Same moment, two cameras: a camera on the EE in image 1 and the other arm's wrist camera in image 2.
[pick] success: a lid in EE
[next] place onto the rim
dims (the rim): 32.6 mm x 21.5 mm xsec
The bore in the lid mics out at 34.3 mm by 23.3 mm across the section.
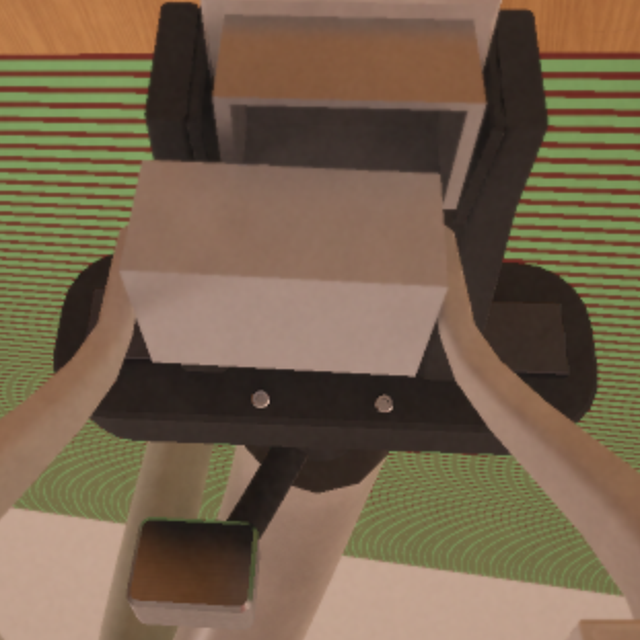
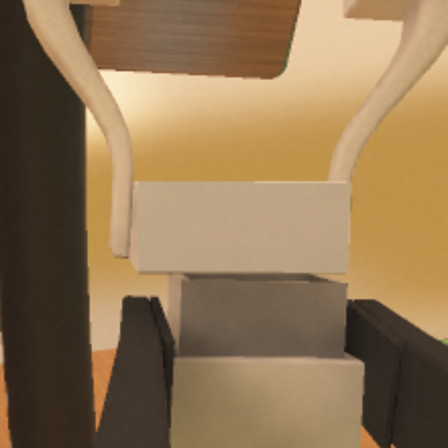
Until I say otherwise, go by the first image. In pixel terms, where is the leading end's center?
[290, 222]

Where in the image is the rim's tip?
[344, 157]

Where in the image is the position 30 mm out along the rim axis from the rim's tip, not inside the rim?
[344, 371]

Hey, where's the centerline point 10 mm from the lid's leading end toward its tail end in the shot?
[285, 285]

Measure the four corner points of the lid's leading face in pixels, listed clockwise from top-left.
[142, 158], [440, 172], [411, 276], [169, 263]

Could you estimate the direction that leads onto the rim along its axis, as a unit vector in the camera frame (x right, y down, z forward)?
[0.04, -0.81, 0.58]

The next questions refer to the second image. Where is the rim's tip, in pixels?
[252, 276]

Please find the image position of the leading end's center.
[229, 266]

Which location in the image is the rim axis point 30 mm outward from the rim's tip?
[258, 130]

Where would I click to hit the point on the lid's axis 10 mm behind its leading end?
[230, 215]

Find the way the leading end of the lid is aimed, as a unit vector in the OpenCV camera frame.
[0.00, 0.99, 0.14]

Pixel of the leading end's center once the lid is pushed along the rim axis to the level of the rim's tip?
[228, 281]

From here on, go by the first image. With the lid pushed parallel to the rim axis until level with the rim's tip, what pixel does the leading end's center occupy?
[290, 206]

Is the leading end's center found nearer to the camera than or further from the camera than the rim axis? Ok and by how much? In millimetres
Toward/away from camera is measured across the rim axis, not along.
11 mm further

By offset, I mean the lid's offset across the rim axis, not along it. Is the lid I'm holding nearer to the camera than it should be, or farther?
It's farther than it should be.

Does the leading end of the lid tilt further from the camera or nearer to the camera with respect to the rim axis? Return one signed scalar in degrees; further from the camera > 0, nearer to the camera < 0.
-1.4

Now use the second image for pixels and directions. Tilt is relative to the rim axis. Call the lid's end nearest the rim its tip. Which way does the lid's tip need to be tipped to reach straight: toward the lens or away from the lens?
Toward the lens, by 1.5°.

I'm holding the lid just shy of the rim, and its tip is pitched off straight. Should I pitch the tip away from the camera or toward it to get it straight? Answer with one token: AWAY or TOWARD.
TOWARD
